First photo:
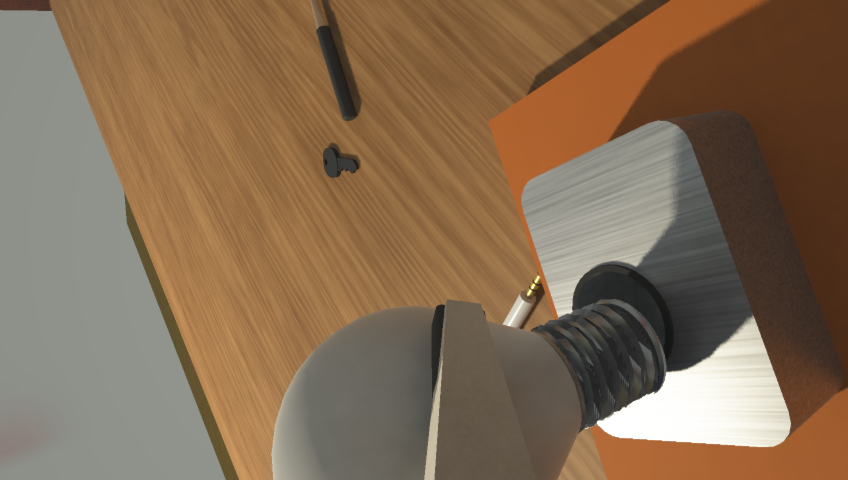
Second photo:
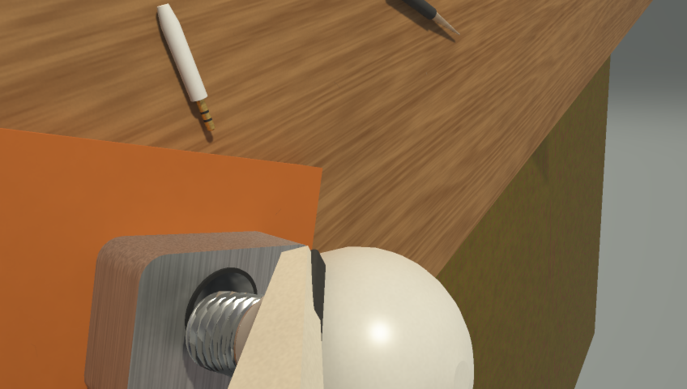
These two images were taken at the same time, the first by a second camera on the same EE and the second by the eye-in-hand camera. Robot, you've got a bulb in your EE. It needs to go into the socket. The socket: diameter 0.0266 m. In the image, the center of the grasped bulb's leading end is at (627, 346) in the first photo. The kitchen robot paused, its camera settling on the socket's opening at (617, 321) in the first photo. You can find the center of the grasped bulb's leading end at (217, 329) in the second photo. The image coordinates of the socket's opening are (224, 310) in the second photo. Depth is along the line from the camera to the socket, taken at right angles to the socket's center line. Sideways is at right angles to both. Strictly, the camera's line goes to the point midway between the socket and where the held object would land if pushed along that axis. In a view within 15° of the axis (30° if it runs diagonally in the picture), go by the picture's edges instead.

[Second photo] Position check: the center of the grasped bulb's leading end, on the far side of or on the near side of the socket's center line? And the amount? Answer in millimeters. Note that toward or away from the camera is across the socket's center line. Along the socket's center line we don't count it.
Near side, 2.7 mm
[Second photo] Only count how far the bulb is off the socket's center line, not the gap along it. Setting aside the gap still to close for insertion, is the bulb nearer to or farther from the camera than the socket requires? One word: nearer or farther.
nearer
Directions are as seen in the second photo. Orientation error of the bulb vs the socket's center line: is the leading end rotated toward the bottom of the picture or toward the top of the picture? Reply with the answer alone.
Down
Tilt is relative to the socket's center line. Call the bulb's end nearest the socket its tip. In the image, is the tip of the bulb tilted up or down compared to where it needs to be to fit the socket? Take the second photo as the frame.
down
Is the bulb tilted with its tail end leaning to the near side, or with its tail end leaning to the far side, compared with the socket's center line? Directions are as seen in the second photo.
Near side
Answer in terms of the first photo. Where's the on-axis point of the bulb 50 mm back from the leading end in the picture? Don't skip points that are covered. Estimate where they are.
(452, 426)
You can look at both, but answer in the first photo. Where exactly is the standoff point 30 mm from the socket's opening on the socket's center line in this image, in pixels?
(537, 359)
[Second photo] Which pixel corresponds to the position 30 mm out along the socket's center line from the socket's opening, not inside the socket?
(284, 338)
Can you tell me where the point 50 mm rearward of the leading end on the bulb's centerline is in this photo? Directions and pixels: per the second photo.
(331, 352)
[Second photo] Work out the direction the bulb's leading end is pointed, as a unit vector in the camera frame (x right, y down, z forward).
[-0.78, 0.06, 0.62]
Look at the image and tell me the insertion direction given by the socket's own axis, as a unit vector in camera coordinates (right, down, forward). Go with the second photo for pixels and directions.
[-0.78, -0.14, 0.61]
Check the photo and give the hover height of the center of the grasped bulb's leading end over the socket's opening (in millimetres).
4.6 mm
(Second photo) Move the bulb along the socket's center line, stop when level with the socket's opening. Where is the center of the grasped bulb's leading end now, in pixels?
(209, 325)
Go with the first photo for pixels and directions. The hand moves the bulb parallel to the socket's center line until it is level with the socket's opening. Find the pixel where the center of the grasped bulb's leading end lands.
(638, 340)
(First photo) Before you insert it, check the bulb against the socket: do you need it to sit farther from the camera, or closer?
Farther
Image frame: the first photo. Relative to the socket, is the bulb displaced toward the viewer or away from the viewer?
Toward the viewer
